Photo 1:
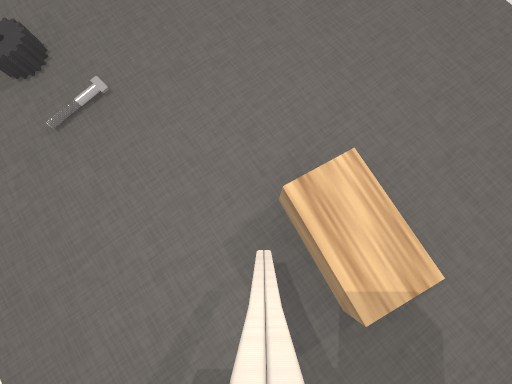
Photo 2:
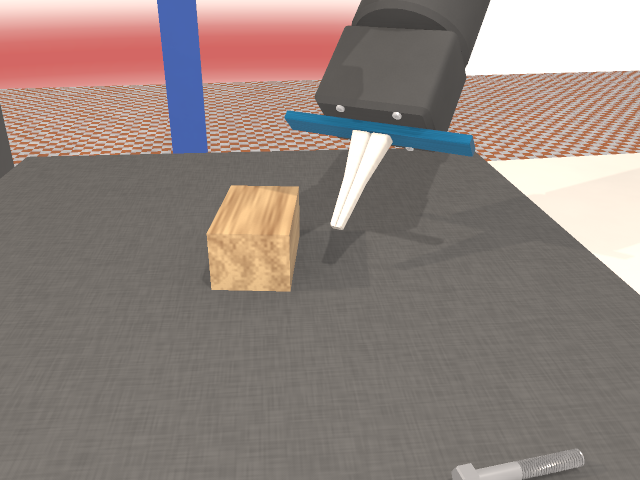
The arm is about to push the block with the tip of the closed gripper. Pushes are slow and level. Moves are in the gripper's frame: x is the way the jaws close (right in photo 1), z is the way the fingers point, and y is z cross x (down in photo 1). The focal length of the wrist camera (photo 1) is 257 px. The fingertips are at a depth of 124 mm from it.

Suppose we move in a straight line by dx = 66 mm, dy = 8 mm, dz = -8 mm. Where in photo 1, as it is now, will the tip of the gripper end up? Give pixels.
(406, 274)

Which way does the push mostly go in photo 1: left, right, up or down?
right

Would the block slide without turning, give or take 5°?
No.

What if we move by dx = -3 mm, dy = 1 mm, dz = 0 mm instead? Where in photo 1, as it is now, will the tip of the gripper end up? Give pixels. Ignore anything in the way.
(257, 254)
